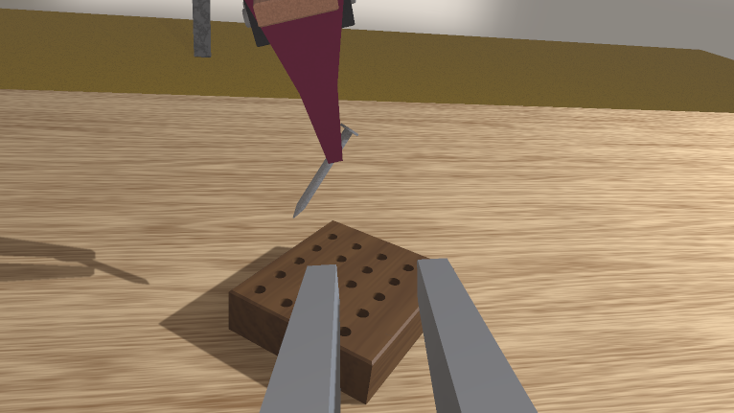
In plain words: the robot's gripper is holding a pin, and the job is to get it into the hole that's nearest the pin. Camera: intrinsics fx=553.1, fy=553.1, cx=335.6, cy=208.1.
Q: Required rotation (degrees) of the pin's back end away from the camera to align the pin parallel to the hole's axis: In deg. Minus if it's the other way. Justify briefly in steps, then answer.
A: If it were straight, the pin would be seen about 61° from end-on
It's seen about 81° from end-on
Its back end leans 81 - 61 = 20° away from the camera, so its tip points towards the camera
So: -20
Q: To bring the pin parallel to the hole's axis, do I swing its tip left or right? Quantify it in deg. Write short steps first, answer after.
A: Tip at (293, 217)
30 mm back along its center line: (331, 158)
If it were straight, that would be at (297, 152)
The difference has a component of 34.8 px right
At about 2.45 px/mm, that's 34.8 / 2.45 = 14.2 mm
Its back end leans asin(14.2 / 30) = 28° that way, so its tip points left
So: Right, 28°
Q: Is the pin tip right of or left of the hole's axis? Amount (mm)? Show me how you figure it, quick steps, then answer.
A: Tip at (293, 217), hole at (298, 260)
Gap along the axis ≈ 21.8 mm
Pushed straight in, it lands at (290, 260)
Its miss has a component of 7.7 px left
Scale that way ≈ 2.26 px/mm
Offset = 7.7 / 2.26 = 3.4 mm
So: Left, 3.4 mm
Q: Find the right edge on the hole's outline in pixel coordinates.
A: (304, 261)
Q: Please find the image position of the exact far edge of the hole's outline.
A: (298, 257)
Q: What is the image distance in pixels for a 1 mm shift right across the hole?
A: 2.3
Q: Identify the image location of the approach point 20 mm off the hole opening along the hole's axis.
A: (301, 221)
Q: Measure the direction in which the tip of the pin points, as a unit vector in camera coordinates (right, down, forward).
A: [-0.54, 0.84, 0.11]
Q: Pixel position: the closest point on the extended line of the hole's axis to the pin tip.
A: (301, 218)
